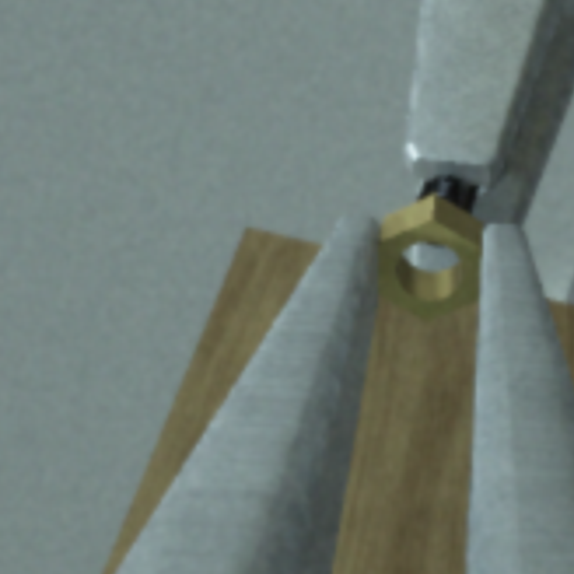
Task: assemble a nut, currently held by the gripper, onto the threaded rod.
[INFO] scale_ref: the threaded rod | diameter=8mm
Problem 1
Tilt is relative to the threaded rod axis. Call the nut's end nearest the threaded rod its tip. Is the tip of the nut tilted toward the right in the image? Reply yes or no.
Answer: no
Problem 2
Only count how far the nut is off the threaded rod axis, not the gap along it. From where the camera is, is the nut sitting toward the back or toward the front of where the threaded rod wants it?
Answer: front
